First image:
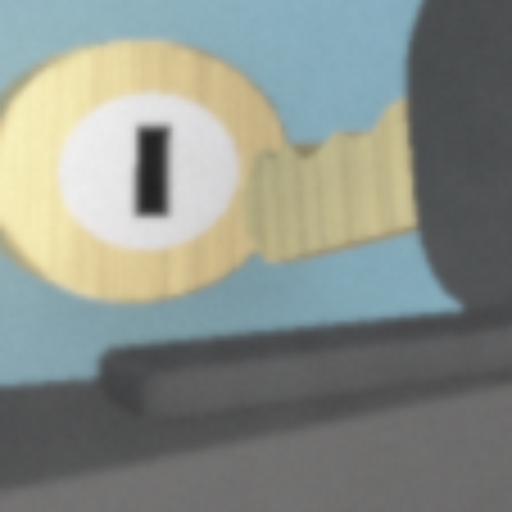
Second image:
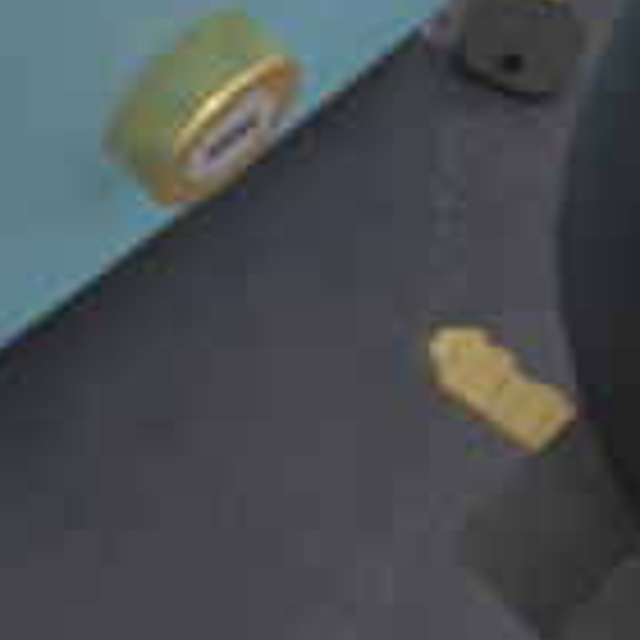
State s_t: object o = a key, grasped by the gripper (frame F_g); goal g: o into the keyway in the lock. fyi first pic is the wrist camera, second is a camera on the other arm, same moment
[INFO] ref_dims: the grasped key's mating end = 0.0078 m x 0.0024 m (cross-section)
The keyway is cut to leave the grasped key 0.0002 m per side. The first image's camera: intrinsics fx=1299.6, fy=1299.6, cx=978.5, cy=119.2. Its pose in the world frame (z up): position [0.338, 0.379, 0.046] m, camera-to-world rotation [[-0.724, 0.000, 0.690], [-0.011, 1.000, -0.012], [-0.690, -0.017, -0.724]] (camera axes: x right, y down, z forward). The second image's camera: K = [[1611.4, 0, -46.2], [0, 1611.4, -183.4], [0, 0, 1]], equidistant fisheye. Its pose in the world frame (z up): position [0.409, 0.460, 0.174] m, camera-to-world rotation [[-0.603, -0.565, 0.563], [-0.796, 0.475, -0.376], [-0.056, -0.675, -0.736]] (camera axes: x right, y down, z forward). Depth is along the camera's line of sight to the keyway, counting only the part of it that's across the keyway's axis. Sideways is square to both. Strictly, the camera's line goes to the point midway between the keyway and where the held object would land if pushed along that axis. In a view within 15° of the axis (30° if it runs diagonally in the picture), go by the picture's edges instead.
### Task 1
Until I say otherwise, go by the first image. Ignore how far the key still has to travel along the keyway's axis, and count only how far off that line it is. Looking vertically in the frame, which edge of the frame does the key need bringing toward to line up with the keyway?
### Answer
The top edge

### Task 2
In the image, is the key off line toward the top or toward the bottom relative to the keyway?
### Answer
Toward the bottom

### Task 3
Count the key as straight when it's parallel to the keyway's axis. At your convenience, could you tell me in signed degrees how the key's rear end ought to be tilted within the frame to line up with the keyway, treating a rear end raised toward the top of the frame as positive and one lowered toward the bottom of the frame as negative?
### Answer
-10.5°

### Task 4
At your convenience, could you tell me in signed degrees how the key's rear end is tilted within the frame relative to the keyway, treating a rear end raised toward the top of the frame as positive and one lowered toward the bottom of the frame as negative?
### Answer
+10.5°

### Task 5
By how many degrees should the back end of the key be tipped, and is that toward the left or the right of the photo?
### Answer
5.0°, toward the left.

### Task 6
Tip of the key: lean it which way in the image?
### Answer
Right
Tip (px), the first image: (261, 211)
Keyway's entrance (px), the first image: (152, 171)
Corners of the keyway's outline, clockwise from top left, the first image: (135, 124), (171, 125), (169, 217), (133, 218)
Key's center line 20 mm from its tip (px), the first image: (404, 165)
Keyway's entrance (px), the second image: (232, 136)
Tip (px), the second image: (434, 341)
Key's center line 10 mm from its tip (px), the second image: (508, 394)
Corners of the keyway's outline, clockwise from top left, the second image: (207, 150), (259, 111), (256, 123), (205, 162)
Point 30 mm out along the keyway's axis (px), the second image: (415, 312)
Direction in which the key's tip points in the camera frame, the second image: [-0.74, -0.52, 0.42]
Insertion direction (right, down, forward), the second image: [-0.60, -0.56, 0.56]
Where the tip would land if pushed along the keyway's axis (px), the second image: (222, 137)
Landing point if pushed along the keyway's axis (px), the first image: (127, 192)

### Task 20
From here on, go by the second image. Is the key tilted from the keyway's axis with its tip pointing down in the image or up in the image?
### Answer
Down

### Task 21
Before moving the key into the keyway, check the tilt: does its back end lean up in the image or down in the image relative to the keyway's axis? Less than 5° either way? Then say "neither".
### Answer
Up

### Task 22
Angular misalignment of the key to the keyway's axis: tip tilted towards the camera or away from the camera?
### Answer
Towards

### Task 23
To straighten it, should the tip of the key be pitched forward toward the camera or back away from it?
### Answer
The tip should be pitched back away from the camera.
